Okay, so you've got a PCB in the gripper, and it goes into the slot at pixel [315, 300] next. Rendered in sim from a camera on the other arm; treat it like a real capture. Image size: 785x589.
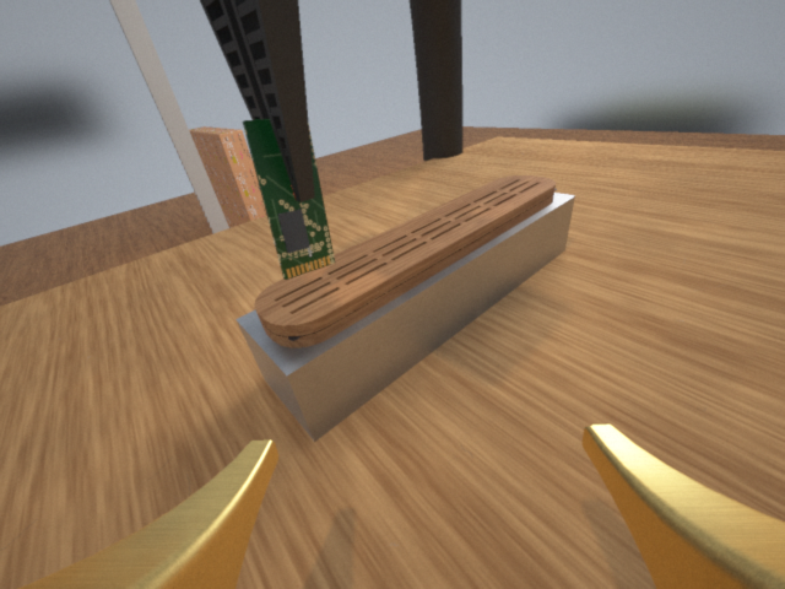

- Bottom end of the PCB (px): (310,271)
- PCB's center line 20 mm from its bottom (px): (299,222)
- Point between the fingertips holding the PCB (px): (300,197)
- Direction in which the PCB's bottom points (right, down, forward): [0.12, 0.90, 0.42]
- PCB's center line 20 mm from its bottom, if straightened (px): (297,224)
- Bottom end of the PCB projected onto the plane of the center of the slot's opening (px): (317,293)

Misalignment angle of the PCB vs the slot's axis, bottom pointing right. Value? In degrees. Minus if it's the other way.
-3

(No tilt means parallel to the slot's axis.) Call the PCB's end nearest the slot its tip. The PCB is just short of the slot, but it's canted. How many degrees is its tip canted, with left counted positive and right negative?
+3°

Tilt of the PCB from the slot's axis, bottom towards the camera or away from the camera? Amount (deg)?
9 degrees towards

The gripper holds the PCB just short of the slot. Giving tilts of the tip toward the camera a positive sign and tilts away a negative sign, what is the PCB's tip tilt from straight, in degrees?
+9°

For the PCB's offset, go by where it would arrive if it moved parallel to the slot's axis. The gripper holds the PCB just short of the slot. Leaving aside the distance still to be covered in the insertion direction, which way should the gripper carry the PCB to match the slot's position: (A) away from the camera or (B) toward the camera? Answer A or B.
B

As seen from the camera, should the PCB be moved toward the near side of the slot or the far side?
near
